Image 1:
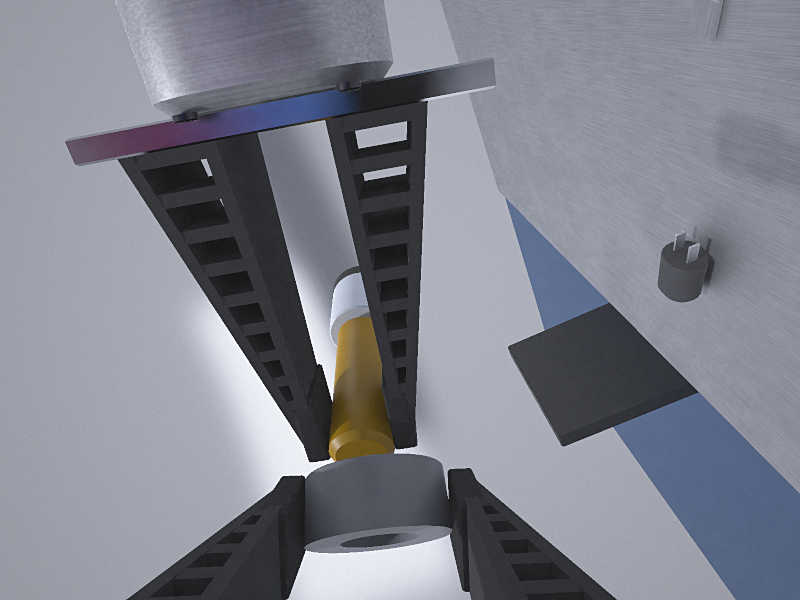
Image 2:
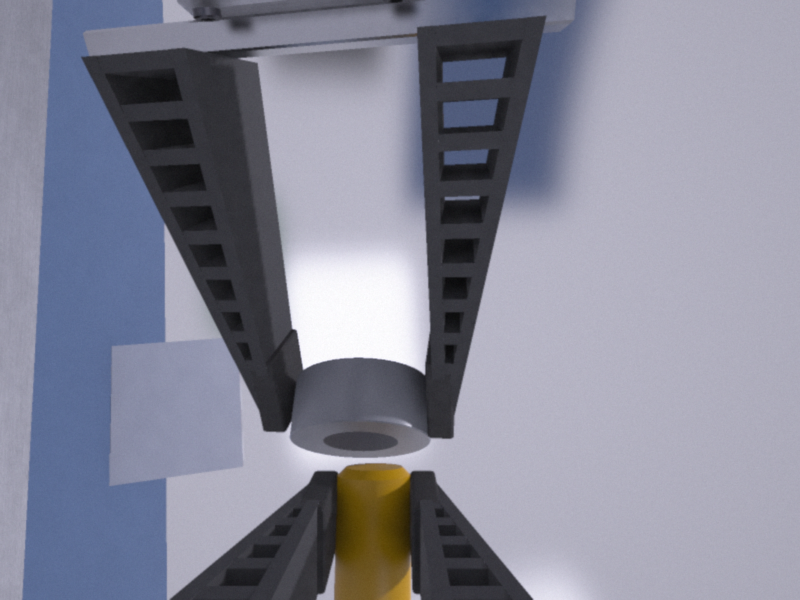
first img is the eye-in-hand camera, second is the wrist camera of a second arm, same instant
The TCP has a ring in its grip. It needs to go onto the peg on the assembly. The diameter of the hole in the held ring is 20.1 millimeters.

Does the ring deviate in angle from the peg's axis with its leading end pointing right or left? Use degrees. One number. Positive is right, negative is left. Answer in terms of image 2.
-1
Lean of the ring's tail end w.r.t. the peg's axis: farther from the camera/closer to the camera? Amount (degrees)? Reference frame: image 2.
Farther, 19°
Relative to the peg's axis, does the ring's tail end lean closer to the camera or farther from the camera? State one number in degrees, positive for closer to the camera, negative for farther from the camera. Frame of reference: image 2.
-19
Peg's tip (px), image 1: (361, 456)
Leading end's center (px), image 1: (375, 474)
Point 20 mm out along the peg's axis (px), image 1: (361, 525)
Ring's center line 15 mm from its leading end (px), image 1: (379, 535)
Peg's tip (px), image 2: (374, 466)
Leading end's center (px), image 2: (360, 442)
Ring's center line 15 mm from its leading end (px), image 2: (363, 388)
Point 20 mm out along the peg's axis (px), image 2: (375, 389)
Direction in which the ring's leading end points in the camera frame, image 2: [0.00, 0.85, -0.53]
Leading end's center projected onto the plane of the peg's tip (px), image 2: (360, 466)
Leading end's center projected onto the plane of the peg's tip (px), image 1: (374, 455)
